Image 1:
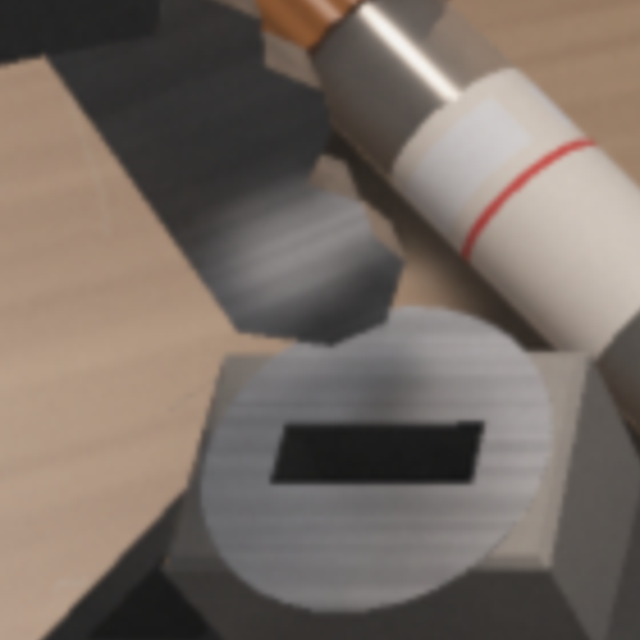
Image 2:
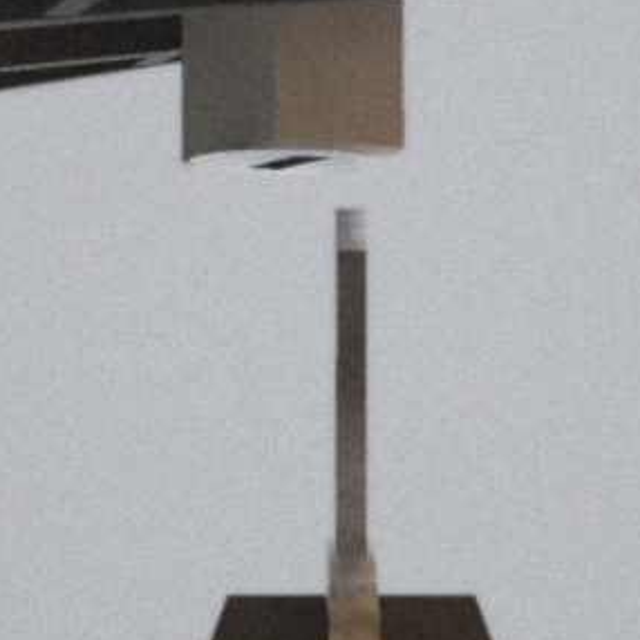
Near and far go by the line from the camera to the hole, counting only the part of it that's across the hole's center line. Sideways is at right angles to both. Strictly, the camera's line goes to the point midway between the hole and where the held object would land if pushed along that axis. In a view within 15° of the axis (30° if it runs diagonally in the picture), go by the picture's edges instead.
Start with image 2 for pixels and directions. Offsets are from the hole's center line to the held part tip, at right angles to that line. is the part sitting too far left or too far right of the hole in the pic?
too far right
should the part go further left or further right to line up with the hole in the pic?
further left
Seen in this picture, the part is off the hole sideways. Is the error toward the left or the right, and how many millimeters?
Toward the right, 4.2 mm
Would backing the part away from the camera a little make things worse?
Yes
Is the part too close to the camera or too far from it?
Too far
